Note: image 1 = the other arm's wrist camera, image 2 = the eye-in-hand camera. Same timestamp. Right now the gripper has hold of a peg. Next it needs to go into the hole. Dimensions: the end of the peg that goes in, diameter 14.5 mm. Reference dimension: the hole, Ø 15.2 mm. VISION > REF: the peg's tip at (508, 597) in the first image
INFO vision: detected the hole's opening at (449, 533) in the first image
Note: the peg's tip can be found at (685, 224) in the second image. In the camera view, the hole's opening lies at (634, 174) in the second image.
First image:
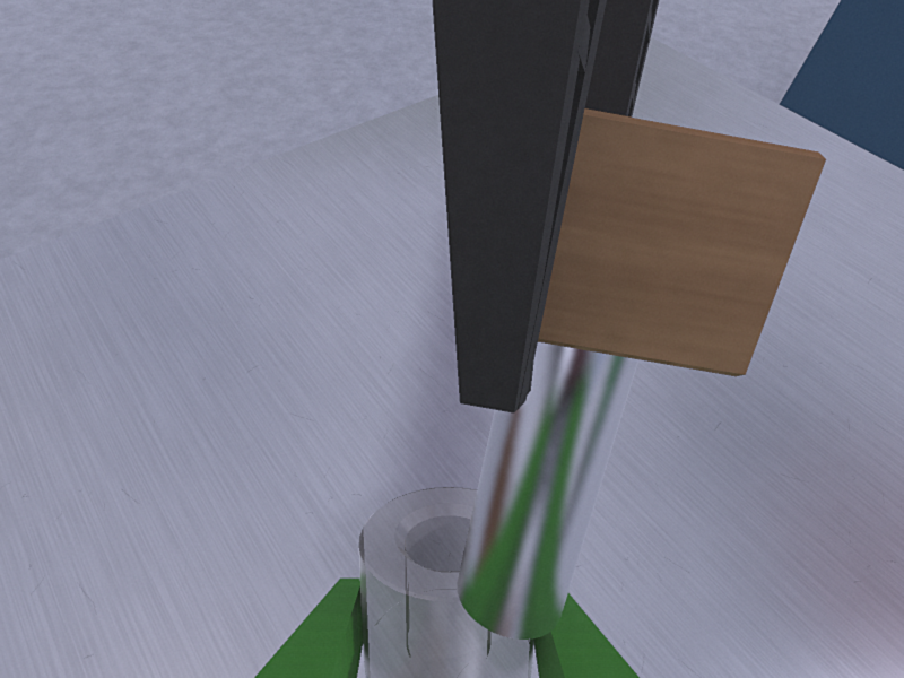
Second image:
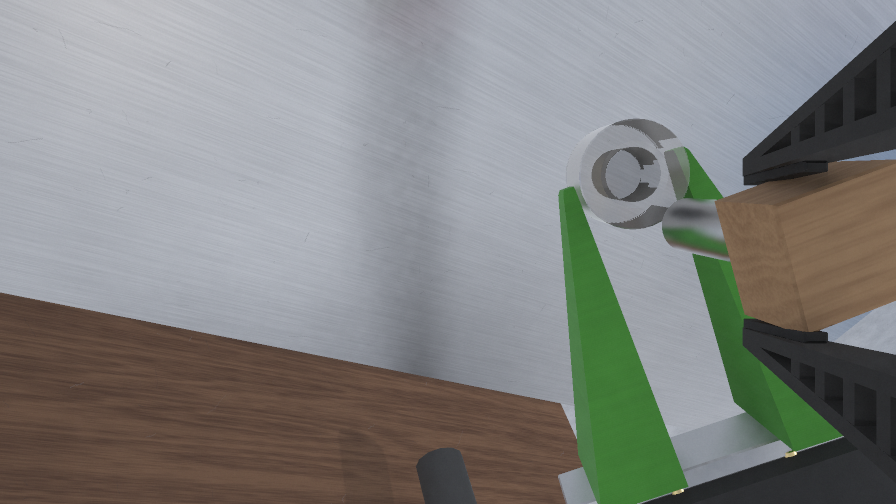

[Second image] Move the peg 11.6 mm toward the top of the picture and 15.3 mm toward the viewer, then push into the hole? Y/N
No. Tilt the peg's tail end 10 degrees toward the viewer, pivoting on its tip. Then make that move, and slide it straight in.
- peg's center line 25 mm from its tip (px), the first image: (549, 437)
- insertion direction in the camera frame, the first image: [-0.01, 0.96, 0.27]
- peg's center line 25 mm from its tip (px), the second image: (739, 232)
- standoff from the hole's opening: 2.4 mm
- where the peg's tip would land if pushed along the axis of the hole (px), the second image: (682, 223)
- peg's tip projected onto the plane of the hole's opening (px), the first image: (507, 612)
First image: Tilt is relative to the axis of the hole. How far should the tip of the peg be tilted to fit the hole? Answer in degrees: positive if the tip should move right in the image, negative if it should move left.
+9°
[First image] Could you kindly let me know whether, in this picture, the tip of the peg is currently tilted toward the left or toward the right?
The tip is tilted toward the left.
